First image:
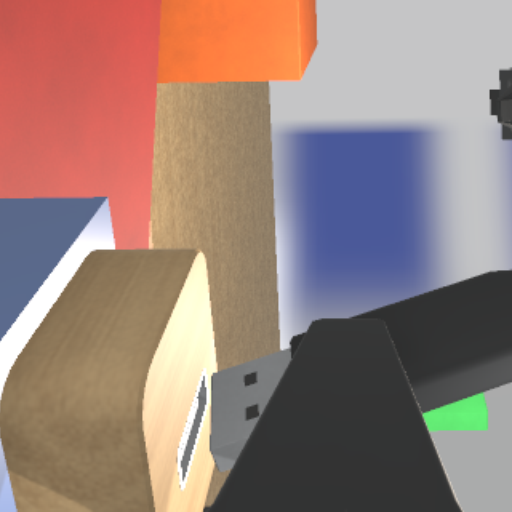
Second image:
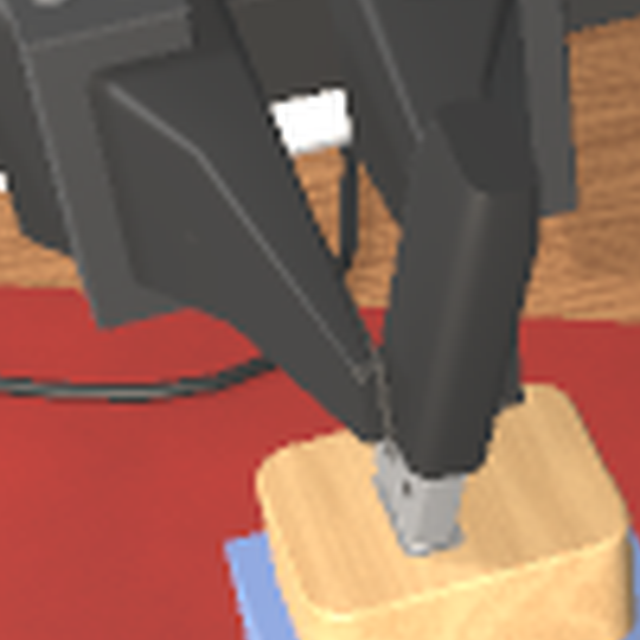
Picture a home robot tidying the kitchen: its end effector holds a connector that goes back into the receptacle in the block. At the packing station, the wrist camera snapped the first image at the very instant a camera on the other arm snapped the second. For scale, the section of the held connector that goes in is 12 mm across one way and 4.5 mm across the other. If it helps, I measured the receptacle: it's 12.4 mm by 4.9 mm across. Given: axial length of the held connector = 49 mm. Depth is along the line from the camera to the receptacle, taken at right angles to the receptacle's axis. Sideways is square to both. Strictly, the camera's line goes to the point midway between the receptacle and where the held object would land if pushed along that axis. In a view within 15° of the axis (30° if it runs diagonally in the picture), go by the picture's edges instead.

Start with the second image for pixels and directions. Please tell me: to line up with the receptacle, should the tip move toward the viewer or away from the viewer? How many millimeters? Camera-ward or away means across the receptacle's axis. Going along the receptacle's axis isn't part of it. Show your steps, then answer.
The second image: tip at x=411, y=501, receptacle at x=417, y=508
The first image: tip at x=214, y=420, receptacle at x=194, y=425
Let g be the gap along the axis, d the offset away from the second image's camera, and s the offset to the right in the second image
s ≈ -0.5 mm
In the second image it looks 0.7 mm out along the axis: 0.73 g + 0.68 d = 0.7
In the first image it looks 2.7 mm out along the axis: 0.97 g - 0.19 d - 0.15 s = 2.7
Solving: g = 2.4 mm, d = -1.5 mm
Final answer: 1.5 mm away
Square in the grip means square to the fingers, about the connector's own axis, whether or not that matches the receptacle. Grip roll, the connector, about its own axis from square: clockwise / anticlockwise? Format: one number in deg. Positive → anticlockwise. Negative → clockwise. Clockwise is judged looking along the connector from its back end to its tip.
3
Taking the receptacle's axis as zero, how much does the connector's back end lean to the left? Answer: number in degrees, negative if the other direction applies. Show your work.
Tip at x=411, y=501
30 mm back along its center line: x=455, y=300
If it were straight, that would be at x=376, y=268
The difference has a component of 73.1 px to the right
At about 10.55 px/mm, that's 73.1 / 10.55 = 6.9 mm
Its back end leans asin(6.9 / 30) = 13° that way, so its tip points to the left
Final answer: -13
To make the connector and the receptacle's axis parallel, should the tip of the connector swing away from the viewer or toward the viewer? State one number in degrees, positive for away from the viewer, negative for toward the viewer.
-9
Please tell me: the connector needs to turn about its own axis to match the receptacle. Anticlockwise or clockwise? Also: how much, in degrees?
4° clockwise
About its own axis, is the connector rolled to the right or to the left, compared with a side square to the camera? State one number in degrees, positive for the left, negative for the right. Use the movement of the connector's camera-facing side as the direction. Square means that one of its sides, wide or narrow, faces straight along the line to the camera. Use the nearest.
-30
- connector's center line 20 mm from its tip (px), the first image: x=355, y=372
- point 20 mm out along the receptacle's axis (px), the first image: x=343, y=424
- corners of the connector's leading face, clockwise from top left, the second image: x=371, y=461, x=411, y=454, x=451, y=542, x=411, y=550
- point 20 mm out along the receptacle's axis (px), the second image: x=395, y=359
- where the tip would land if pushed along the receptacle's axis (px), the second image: x=414, y=518
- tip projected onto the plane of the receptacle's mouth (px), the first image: x=197, y=420
